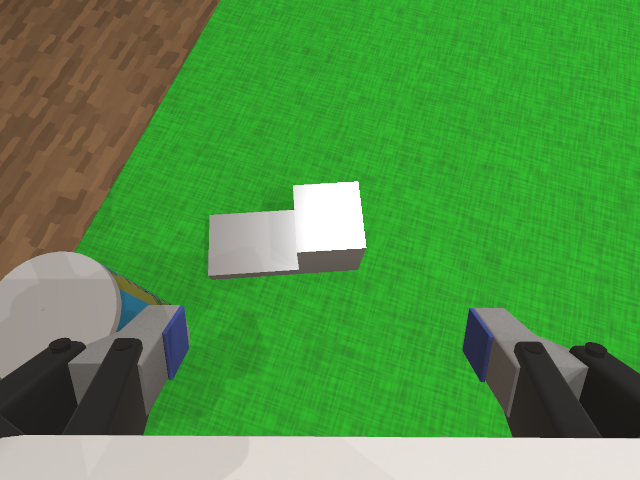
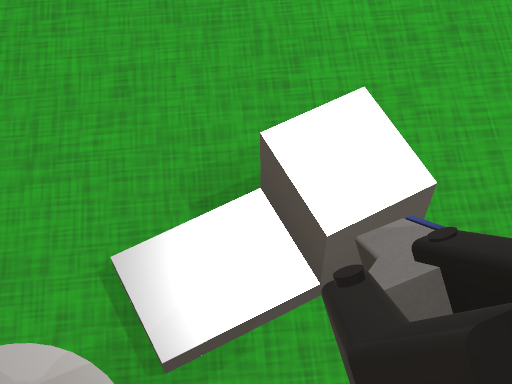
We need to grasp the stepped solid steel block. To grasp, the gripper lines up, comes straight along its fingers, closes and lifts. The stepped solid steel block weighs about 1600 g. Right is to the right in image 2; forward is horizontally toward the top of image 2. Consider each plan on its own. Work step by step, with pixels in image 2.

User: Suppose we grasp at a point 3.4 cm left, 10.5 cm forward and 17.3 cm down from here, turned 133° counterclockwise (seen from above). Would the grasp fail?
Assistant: Open fingertips: (249, 146) and (434, 213)
Their height above the table: 2.2 cm
Way in: clear.
The fingers overlap it by 4.2 cm from their tips.
They meet a corner or a slope.
That's too steep for friction to hold.
Answer: Yes

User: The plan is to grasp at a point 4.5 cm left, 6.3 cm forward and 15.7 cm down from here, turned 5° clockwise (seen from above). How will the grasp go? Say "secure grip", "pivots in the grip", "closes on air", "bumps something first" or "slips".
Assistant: Open fingertips: (216, 279) and (421, 217)
Their height above the table: 3.9 cm
Way in: a finger hits the stepped solid steel block at (421, 201).
Answer: bumps something first
